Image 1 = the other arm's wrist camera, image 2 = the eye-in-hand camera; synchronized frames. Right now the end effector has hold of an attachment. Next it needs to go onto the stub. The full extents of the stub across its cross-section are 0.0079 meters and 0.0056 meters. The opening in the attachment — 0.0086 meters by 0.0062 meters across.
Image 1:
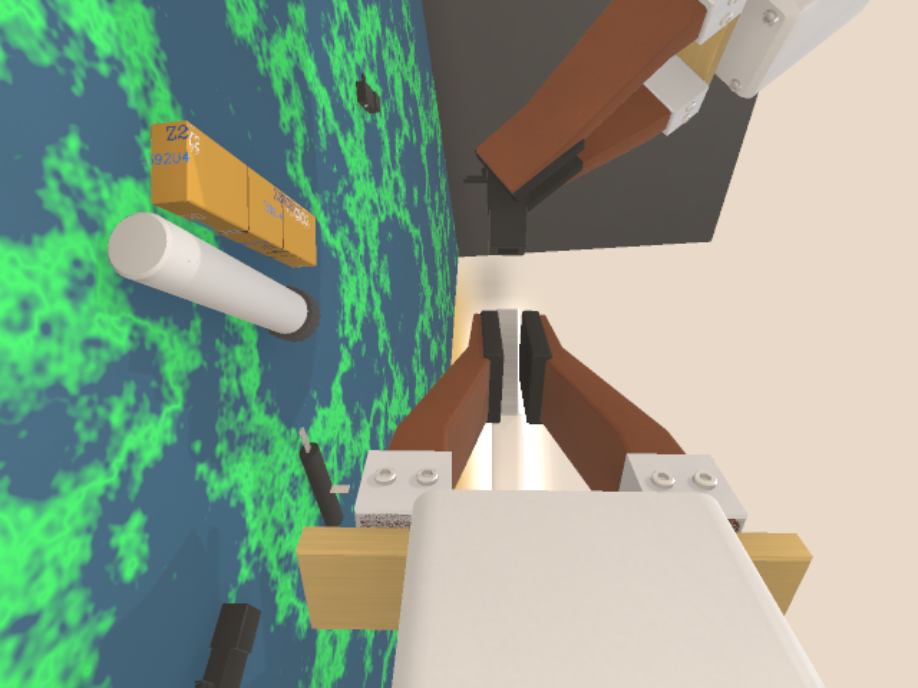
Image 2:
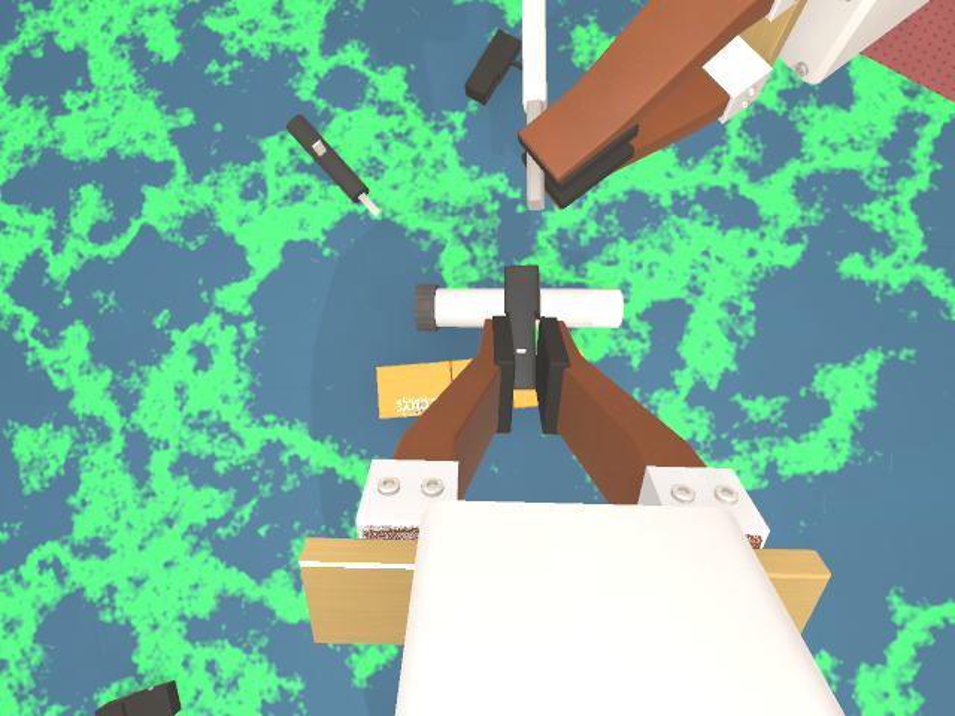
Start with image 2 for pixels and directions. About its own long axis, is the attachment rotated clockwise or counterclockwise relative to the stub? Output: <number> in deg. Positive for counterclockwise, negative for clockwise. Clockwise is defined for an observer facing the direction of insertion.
-1

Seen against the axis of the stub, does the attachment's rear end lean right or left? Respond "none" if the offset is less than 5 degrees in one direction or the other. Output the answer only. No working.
none

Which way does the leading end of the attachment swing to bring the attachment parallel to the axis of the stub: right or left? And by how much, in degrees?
0 degrees

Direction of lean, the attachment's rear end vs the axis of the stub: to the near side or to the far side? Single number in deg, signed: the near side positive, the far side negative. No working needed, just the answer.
0

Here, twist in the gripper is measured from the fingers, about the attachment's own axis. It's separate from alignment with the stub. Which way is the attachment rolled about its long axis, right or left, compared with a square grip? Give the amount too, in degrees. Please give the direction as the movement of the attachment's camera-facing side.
10 degrees left

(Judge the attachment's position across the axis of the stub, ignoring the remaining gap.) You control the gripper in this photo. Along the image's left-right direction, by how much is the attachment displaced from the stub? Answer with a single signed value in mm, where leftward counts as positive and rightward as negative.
+4.6 mm

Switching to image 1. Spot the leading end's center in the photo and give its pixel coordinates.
(507, 251)

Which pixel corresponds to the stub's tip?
(507, 310)

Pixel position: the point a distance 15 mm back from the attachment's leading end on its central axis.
(507, 211)

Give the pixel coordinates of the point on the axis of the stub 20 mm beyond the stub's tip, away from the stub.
(507, 255)

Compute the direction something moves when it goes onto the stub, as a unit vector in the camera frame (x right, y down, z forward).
[-0.01, 0.99, -0.13]

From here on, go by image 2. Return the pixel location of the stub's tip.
(536, 205)

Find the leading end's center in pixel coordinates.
(522, 271)

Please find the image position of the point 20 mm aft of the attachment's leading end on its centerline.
(523, 330)

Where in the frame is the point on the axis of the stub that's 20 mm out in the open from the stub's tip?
(536, 262)

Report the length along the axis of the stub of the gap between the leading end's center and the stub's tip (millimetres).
22.9

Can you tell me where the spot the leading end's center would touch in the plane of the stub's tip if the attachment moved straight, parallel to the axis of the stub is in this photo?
(522, 205)

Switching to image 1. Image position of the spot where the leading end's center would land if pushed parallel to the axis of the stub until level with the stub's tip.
(507, 312)
